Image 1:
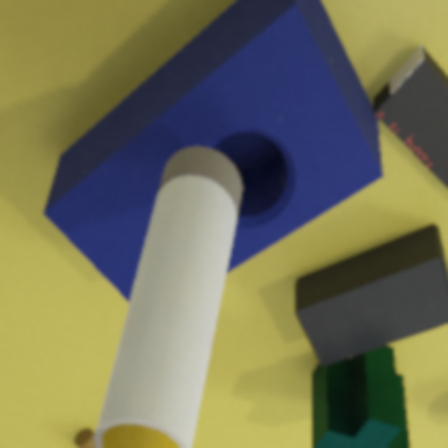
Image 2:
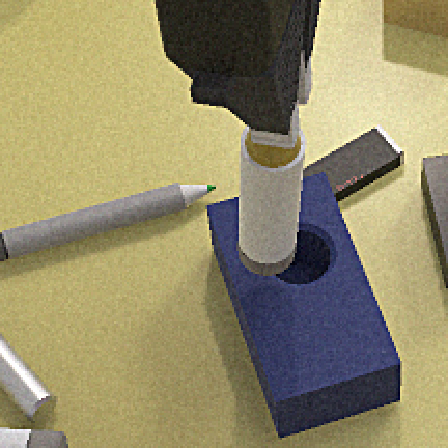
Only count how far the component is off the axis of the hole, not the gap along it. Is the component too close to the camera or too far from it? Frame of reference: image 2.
Too close
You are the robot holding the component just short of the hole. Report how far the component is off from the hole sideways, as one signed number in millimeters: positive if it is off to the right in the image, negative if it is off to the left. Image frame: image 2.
-10.8 mm
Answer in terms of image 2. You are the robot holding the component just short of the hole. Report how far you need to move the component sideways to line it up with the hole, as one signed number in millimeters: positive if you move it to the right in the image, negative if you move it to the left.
+10.8 mm
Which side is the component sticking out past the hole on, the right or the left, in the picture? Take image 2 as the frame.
left
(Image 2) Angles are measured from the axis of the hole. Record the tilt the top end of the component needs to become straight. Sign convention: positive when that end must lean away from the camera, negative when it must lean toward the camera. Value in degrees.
7°
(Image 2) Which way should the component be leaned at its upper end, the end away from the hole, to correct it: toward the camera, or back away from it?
Back away from it
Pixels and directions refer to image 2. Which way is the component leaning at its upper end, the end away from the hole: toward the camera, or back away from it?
Toward the camera
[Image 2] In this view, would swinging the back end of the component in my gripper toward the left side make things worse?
No
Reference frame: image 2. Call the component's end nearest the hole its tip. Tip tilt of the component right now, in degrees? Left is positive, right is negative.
+4°
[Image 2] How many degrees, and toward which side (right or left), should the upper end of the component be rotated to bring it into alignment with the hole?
4° to the left
